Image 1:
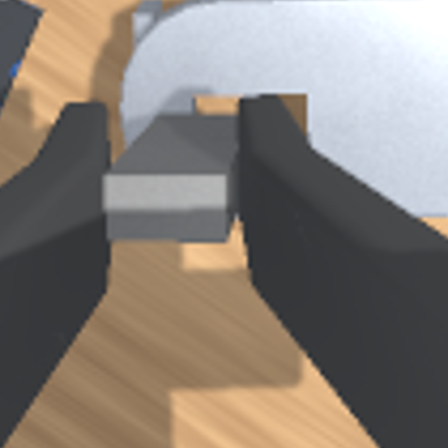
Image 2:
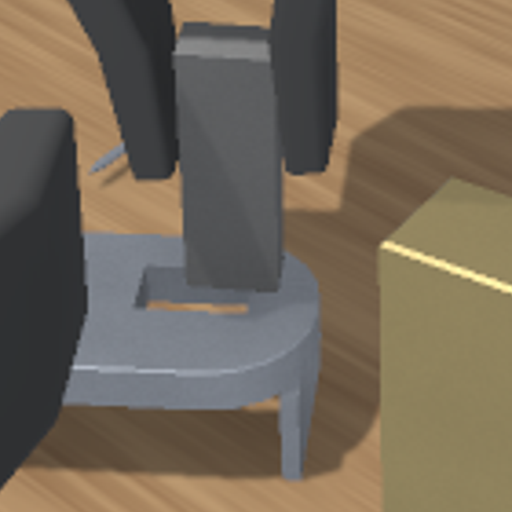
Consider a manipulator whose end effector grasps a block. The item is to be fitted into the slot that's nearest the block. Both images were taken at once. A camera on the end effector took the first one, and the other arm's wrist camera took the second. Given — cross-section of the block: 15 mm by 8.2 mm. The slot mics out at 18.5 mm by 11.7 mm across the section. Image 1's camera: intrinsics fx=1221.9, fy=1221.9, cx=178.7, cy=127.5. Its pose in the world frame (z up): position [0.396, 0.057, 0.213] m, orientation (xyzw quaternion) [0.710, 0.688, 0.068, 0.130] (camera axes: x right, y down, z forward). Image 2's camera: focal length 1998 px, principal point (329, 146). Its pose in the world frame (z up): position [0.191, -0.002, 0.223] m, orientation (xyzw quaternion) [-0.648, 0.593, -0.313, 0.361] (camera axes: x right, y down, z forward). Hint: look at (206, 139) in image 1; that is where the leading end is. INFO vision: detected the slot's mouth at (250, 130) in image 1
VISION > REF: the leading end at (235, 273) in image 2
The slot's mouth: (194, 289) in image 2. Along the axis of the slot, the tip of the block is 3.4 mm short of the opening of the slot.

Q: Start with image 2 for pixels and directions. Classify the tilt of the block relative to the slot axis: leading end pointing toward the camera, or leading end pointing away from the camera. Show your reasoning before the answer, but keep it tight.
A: If it were straight, the block would be seen about 54° from end-on
It's seen about 47° from end-on
Its tail end leans 54 - 47 = 7° toward the camera, so its leading end points away from the camera
Final answer: Away
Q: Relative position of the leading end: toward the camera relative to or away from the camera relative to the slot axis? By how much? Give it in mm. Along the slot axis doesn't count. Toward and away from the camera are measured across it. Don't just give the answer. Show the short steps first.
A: Image 2: leading end at (235, 273), slot at (194, 289)
Image 1: leading end at (206, 139), slot at (250, 130)
Let g be the gap along the axis, d the offset away from image 2's camera, and s the offset to the right in image 2
s ≈ 6.8 mm
In image 2 it looks 2.1 mm out along the axis: 0.8 g + 0.6 d - 0.01 s = 2.1
In image 1 it looks 2.0 mm out along the axis: 0.28 g + 0.92 d + 0.29 s = 2.0
Solving: g = 3.5 mm, d = -1.0 mm
Final answer: Toward, 1.0 mm
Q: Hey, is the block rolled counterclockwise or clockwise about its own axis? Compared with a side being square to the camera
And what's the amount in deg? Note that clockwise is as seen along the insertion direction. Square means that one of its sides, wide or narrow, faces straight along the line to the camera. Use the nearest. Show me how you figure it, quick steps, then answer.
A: Across its leading end, its midline runs from (190, 269) to (281, 276)
Square to the camera, that would run from (189, 274) to (281, 271)
So it's rolled about 10° clockwise
Final answer: Clockwise, 10 deg
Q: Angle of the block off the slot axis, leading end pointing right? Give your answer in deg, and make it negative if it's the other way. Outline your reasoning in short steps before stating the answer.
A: Leading end at (235, 273)
30 mm back along its center line: (231, 130)
If it were straight, that would be at (226, 117)
The difference has a component of 3.7 px right
At about 6.48 px/mm, that's 3.7 / 6.48 = 0.6 mm
Its tail end leans asin(0.6 / 30) = 1° that way, so its leading end points left
Final answer: -1
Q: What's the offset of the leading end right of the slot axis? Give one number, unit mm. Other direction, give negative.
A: 6.8
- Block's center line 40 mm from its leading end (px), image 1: (172, 195)
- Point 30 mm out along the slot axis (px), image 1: (244, 192)
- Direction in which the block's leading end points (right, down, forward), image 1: [0.13, -0.17, 0.98]
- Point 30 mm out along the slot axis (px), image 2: (183, 135)
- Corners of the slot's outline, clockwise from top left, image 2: (145, 265), (255, 270), (245, 313), (132, 308)
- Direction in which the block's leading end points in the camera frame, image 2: [-0.01, 0.77, 0.64]
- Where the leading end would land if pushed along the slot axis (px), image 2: (236, 290)
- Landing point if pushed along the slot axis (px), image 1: (207, 133)
